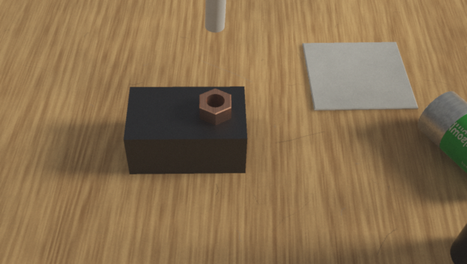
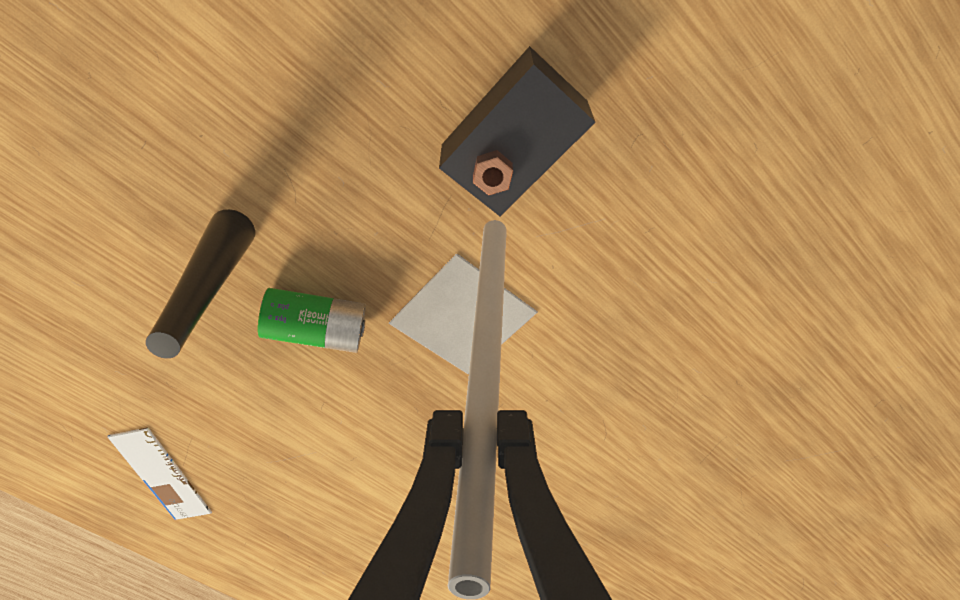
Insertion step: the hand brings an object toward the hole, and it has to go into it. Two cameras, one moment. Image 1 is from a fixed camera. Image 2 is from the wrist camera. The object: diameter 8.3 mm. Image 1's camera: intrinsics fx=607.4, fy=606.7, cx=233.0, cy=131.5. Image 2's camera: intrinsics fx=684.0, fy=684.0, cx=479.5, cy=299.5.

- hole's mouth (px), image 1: (215, 100)
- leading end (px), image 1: (214, 25)
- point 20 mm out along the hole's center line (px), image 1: (215, 69)
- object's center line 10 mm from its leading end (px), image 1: (215, 7)
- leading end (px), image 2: (494, 230)
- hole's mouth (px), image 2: (492, 177)
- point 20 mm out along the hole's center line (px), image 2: (493, 199)
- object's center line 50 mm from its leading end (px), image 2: (488, 312)
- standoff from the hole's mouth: 44.9 mm
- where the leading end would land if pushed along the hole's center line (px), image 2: (493, 176)
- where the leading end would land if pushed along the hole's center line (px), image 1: (214, 100)
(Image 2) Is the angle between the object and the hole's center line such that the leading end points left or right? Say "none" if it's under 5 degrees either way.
none
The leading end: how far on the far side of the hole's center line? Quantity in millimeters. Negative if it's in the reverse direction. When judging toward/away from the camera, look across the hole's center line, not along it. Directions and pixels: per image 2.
-0.2
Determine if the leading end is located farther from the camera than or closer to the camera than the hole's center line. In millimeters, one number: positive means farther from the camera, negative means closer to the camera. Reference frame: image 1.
-0.1
